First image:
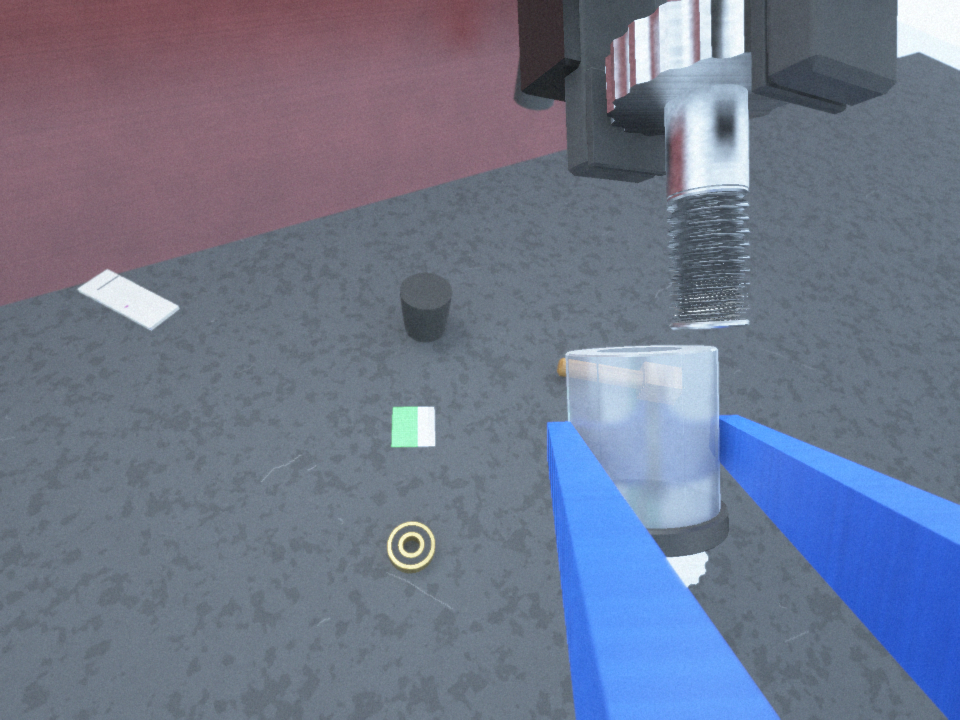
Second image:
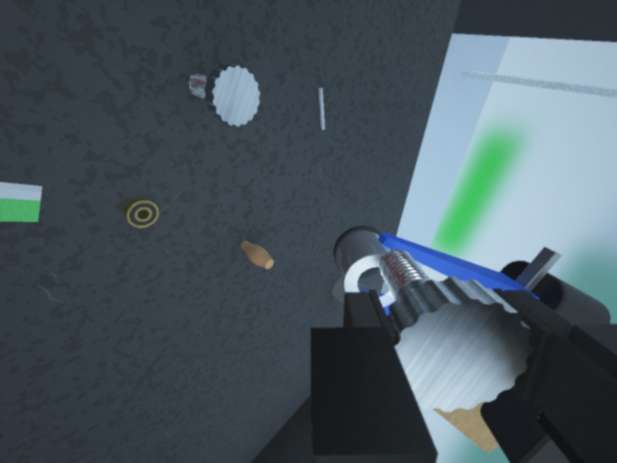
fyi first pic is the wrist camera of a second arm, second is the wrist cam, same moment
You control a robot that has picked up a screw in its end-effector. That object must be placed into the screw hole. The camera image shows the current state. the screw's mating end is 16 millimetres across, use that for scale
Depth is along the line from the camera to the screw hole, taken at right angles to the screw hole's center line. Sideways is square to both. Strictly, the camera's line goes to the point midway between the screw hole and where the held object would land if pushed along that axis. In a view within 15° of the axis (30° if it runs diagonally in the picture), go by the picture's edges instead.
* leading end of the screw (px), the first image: (708, 327)
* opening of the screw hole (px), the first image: (638, 349)
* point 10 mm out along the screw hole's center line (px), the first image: (637, 301)
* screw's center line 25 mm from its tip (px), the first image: (706, 204)
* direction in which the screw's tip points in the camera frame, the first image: [0.05, 1.00, 0.08]
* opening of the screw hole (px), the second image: (374, 282)
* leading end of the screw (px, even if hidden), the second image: (395, 264)
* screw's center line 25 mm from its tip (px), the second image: (416, 294)
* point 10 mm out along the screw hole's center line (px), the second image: (380, 294)
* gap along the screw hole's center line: 0.004 m
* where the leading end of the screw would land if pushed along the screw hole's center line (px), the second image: (393, 260)
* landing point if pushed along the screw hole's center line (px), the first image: (709, 346)
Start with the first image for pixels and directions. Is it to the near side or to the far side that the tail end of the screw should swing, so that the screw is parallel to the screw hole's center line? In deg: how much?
0°
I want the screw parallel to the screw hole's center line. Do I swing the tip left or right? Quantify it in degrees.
0°
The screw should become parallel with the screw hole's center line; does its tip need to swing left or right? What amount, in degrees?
0°
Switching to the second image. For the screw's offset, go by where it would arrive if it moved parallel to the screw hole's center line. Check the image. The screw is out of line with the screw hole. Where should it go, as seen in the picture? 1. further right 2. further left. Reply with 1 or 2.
2
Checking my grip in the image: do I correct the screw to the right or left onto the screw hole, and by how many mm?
Left, 13 mm
